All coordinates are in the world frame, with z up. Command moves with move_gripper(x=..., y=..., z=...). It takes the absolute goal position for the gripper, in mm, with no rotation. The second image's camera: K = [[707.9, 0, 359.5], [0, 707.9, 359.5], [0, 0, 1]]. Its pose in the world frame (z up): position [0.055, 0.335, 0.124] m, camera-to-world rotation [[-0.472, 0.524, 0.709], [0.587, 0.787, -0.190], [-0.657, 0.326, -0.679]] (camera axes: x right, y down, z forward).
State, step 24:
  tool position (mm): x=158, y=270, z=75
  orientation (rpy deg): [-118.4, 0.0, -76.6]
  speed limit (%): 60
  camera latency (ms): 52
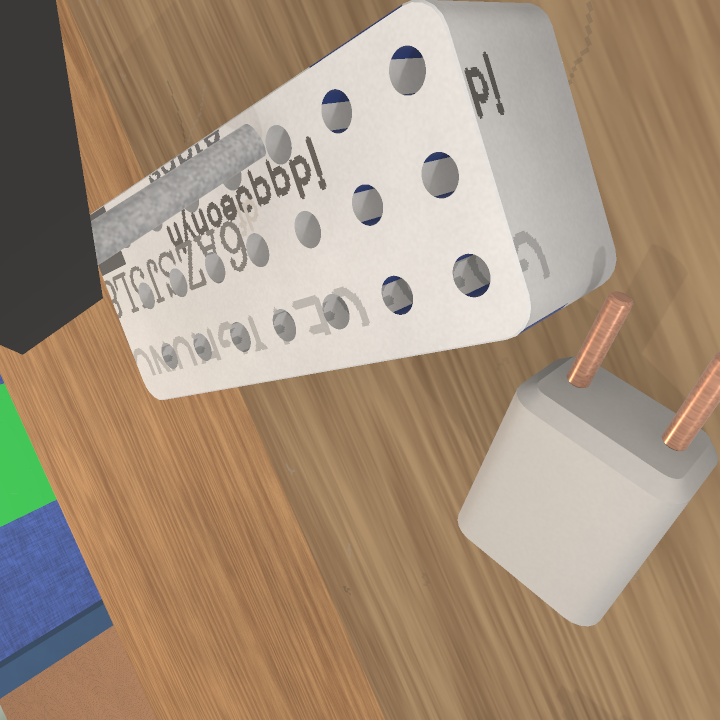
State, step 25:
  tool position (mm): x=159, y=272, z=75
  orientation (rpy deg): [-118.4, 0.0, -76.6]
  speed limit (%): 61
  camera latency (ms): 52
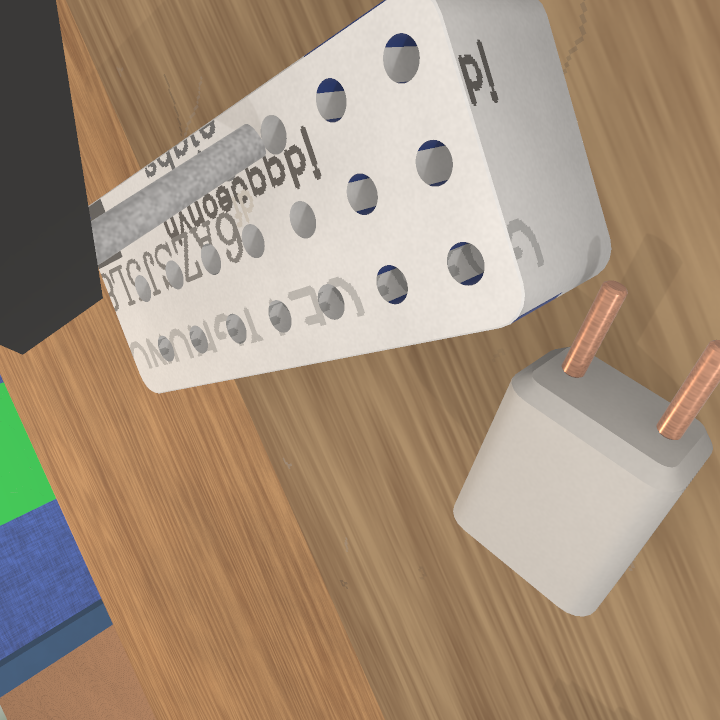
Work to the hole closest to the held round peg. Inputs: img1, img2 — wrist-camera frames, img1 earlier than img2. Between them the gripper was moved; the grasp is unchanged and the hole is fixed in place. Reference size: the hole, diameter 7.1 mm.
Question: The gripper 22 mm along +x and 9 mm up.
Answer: move_gripper(x=181, y=272, z=84)
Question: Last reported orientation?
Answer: [-118.4, 0.0, -76.6]
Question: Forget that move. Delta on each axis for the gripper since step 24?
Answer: x=1, y=2, z=0
